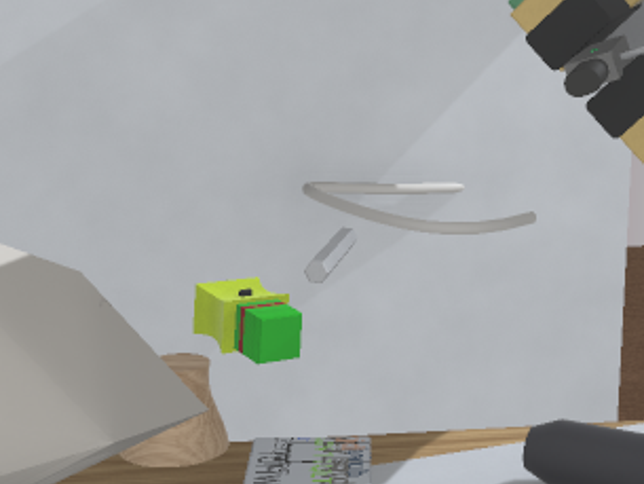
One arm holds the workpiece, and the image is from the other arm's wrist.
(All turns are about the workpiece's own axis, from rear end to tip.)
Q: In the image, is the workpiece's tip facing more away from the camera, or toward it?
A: toward
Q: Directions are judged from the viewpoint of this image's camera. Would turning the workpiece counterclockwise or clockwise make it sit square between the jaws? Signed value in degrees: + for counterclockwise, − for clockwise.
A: 25
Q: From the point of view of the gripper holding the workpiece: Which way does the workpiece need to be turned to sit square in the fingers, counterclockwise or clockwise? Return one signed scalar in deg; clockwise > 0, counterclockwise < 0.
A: 25
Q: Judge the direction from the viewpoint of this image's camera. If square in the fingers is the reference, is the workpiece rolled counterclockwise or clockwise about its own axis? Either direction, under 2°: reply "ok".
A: clockwise
